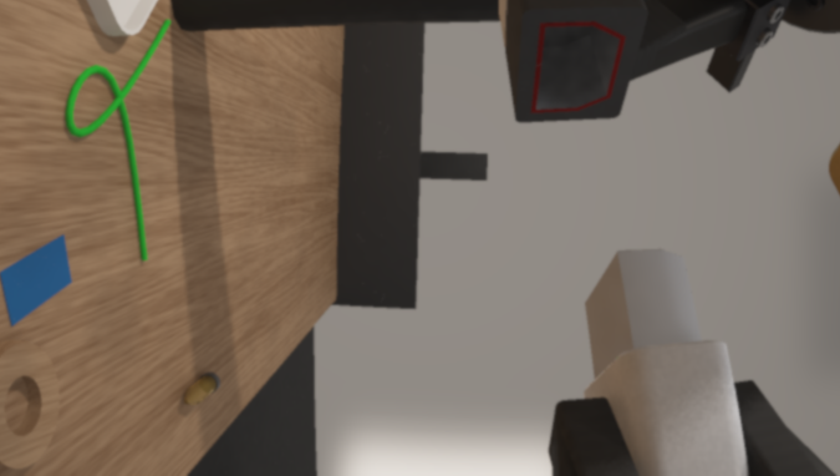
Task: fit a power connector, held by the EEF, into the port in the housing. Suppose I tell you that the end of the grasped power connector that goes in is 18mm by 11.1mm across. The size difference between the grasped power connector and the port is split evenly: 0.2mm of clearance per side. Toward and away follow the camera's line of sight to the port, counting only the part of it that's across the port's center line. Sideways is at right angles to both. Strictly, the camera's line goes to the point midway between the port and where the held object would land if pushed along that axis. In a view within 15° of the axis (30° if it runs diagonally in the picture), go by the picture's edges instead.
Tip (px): x=634, y=276
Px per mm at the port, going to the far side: 4.3
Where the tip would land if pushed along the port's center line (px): x=602, y=124
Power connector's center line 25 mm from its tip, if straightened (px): x=660, y=443
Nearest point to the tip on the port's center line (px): x=613, y=235

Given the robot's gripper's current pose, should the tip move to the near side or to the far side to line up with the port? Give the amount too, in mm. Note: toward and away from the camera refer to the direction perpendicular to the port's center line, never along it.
Near side, 15.4 mm

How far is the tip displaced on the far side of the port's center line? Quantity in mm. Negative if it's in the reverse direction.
+15.4

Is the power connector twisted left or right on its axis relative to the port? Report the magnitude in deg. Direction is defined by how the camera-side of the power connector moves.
Right, 4.8°

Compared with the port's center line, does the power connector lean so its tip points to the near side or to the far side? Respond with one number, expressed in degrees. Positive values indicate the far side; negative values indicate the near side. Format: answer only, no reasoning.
+1.3
